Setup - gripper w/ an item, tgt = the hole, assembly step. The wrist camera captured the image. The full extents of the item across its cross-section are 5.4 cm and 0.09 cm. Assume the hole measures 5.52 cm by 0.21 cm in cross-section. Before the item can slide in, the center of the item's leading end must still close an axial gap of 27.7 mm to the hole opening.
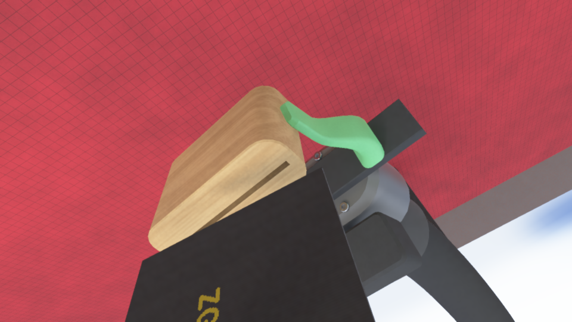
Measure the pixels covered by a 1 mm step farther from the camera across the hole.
2.2
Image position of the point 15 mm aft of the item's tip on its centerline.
[225, 263]
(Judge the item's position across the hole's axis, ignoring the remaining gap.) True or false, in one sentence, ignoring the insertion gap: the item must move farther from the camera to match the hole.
True, it must move farther from the camera.
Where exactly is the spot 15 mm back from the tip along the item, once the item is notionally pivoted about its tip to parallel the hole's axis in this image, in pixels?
[223, 264]
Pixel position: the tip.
[227, 217]
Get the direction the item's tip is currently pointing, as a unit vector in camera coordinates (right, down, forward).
[-0.11, -0.55, 0.83]
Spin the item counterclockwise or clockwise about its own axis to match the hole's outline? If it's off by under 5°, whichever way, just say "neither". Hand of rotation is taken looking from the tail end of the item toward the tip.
counterclockwise
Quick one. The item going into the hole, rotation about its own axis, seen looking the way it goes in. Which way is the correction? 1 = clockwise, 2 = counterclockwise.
2
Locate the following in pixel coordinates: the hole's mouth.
[229, 208]
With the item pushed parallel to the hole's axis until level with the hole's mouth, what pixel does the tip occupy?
[233, 156]
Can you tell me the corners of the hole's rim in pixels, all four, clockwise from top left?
[176, 246], [285, 161], [289, 165], [181, 249]
